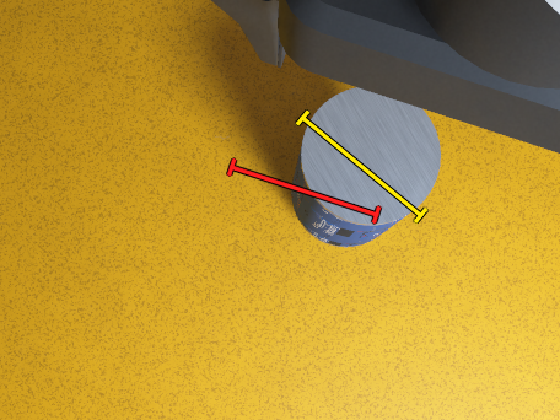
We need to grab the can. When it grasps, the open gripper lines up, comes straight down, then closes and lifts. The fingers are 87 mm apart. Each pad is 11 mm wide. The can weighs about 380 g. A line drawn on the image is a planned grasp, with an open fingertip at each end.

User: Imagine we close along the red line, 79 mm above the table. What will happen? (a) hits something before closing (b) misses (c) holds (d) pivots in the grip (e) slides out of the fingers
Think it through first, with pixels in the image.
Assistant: Open fingertips: (231, 167) and (376, 214)
Way in: a finger hits the can at (389, 196).
Answer: a
